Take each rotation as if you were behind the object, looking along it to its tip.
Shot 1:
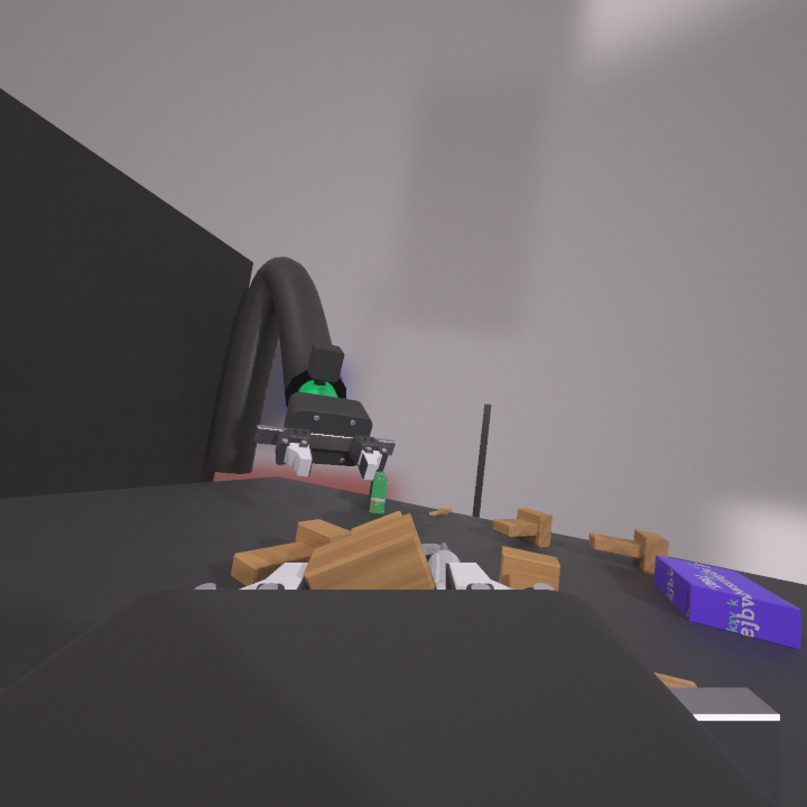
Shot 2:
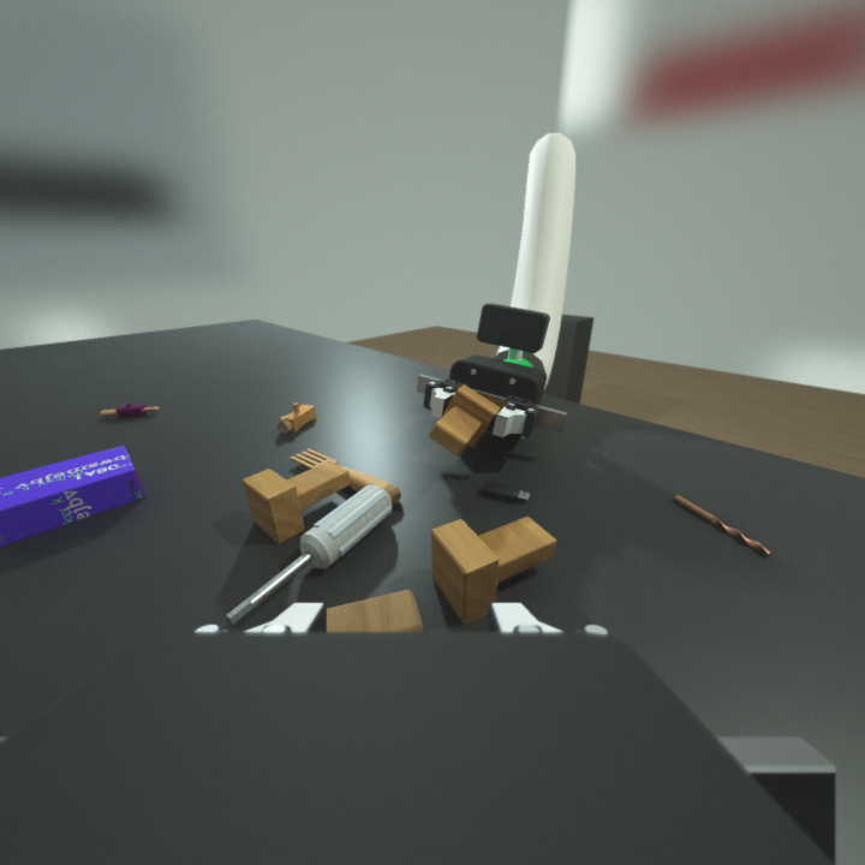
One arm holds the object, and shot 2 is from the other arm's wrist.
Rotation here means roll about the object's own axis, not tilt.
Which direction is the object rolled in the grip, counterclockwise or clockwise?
Counterclockwise
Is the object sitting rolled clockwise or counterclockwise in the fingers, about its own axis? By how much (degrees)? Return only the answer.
Counterclockwise, 20 degrees
